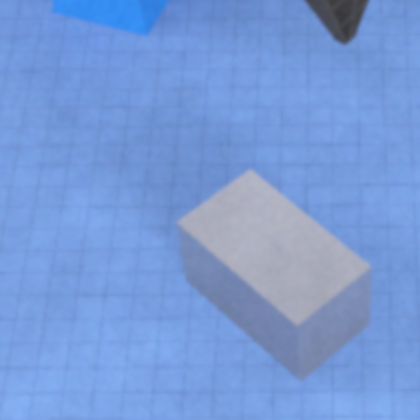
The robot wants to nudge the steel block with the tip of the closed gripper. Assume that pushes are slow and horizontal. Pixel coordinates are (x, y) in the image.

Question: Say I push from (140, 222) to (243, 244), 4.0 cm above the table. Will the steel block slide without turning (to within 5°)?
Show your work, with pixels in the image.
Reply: In the image, it goes mostly right.
The center of mass is at (275, 274). Projected to the push's height, it's at (273, 253).
The push's line passes through the center of mass.
Pushing right, through the center of mass, slides it with almost no turn.
Answer: Yes.
